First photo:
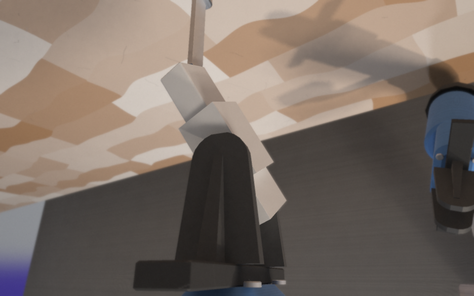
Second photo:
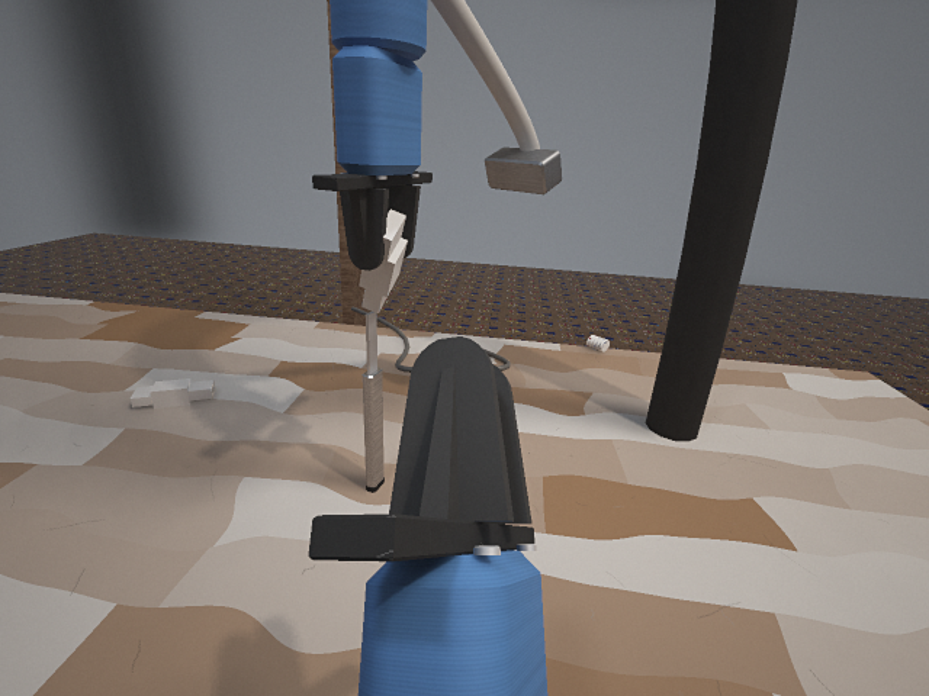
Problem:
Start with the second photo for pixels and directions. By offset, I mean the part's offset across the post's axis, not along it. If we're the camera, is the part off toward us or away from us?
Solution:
away from us

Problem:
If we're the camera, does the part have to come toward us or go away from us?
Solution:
toward us

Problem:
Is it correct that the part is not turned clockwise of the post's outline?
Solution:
Yes

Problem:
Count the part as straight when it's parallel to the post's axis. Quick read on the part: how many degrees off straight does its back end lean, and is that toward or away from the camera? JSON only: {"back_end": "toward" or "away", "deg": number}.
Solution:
{"back_end": "toward", "deg": 34}

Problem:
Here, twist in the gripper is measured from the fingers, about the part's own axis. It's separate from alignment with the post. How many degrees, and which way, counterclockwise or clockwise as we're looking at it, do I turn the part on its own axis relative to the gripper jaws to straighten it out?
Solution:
18 degrees clockwise

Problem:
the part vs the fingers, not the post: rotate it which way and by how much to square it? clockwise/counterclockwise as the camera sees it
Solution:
clockwise, 18°

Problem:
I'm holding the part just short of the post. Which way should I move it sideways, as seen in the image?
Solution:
Left.

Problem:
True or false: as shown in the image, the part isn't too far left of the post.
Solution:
True

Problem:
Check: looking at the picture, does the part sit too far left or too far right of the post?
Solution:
Too far right

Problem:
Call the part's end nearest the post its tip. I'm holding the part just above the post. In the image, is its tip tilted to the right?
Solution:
No

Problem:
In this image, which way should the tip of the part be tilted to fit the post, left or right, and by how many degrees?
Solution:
Right, 8 degrees

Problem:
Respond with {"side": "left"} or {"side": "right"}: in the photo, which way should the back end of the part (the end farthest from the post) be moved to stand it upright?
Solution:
{"side": "left"}
